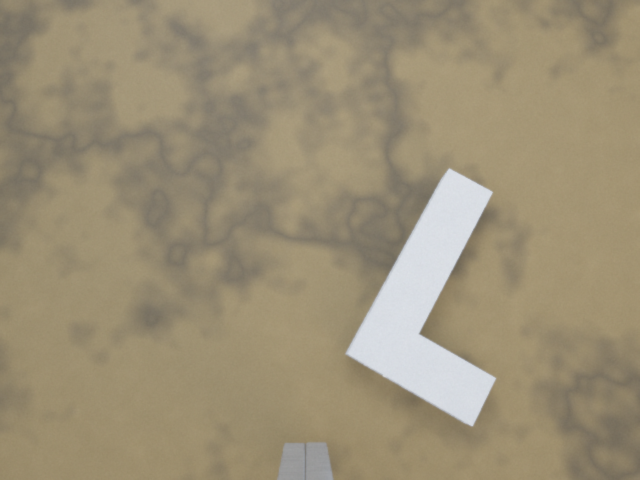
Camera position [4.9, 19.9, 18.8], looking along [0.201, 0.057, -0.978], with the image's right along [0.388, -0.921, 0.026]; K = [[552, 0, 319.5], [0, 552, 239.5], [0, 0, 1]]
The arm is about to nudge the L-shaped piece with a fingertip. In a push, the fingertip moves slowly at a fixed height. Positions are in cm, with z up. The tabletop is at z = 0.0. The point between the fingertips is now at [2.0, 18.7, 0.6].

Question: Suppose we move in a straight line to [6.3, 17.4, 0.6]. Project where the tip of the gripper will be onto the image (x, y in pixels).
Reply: [393, 345]

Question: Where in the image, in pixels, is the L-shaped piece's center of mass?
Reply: [425, 301]

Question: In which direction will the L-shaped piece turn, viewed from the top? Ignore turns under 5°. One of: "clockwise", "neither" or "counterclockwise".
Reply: neither
